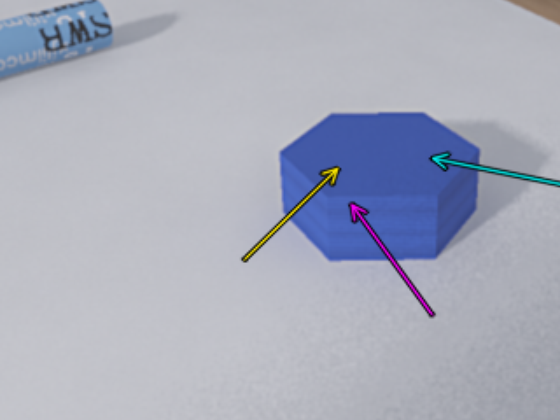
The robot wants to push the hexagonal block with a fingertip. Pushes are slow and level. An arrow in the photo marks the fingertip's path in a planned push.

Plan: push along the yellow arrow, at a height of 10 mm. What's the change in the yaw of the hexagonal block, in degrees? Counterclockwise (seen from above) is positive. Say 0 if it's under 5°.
-33
